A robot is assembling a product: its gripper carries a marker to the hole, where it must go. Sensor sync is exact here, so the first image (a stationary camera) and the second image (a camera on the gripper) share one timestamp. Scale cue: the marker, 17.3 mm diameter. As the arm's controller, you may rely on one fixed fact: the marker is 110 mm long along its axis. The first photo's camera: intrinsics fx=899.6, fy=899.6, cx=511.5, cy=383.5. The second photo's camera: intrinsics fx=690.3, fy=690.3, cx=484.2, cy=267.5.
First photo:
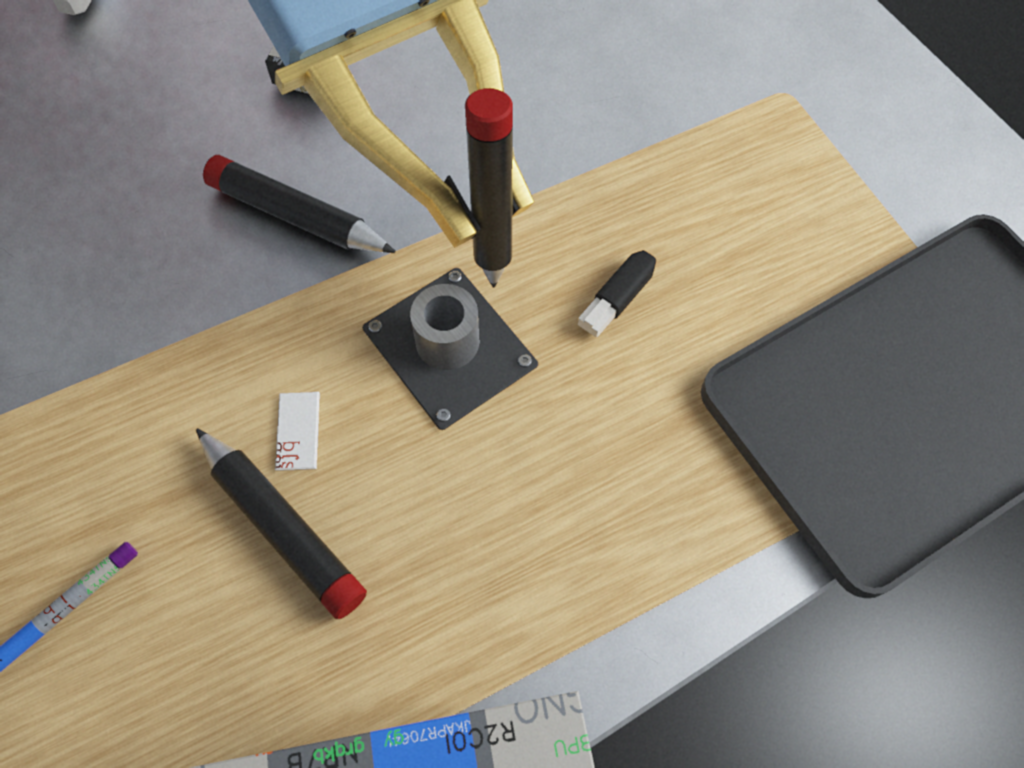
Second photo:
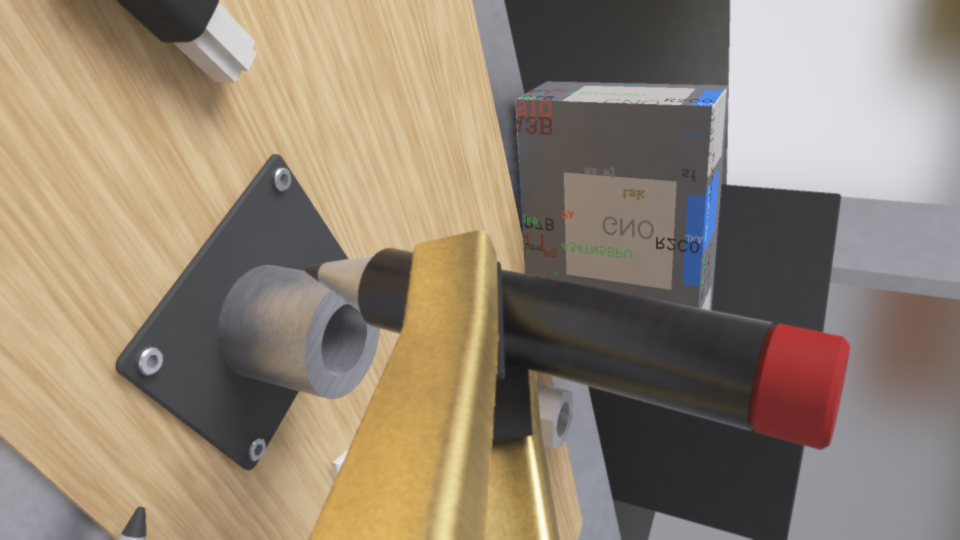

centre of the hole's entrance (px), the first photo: (444, 313)
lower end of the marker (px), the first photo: (493, 286)
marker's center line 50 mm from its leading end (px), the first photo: (491, 214)
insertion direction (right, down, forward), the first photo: [-0.01, 0.42, 0.91]
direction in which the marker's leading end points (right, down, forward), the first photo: [0.00, 0.50, 0.87]
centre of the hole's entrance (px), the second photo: (345, 339)
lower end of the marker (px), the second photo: (307, 269)
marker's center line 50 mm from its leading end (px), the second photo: (494, 313)
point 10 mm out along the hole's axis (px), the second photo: (377, 346)
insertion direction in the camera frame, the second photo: [-0.89, -0.14, 0.43]
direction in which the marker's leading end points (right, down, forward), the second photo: [-0.85, -0.17, 0.50]
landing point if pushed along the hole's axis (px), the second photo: (303, 268)
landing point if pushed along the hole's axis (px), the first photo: (493, 287)
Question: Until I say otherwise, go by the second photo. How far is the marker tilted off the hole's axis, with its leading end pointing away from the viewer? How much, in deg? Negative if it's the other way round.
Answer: 5
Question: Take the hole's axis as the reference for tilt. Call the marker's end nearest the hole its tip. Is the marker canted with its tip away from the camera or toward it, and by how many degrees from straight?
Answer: Tip away from the camera, 5°
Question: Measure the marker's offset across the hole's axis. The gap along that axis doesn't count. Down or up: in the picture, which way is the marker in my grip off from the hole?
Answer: up
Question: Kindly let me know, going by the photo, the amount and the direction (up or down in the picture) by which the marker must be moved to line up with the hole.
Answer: Down, 15 mm
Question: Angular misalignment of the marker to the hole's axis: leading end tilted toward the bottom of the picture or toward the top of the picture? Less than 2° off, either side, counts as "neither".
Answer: up
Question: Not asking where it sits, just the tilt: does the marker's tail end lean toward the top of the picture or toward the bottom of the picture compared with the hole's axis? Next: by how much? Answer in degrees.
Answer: down, 3°
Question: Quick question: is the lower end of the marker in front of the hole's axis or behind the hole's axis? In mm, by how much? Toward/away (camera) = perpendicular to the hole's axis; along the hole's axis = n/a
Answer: in front, 22 mm
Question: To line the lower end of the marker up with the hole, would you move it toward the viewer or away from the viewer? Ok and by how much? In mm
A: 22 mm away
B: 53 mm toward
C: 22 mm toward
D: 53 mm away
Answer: A
